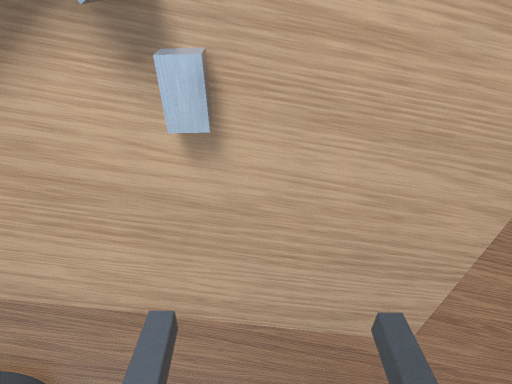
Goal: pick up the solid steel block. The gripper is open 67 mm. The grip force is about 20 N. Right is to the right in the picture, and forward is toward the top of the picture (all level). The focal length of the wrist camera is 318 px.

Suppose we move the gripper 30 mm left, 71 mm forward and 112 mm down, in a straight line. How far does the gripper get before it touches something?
All the way

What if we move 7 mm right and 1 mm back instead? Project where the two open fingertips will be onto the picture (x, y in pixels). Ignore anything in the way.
[196, 321] and [392, 323]

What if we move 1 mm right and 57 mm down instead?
[201, 213] and [338, 215]

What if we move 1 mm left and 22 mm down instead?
[185, 270] and [354, 272]

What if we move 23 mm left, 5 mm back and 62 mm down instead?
[156, 216] and [288, 218]

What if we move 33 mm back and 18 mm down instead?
[195, 328] and [345, 329]

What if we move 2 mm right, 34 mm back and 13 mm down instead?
[199, 339] and [353, 340]

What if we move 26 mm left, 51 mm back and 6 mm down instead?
[137, 376] and [288, 377]

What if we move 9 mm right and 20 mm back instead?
[208, 352] and [385, 353]
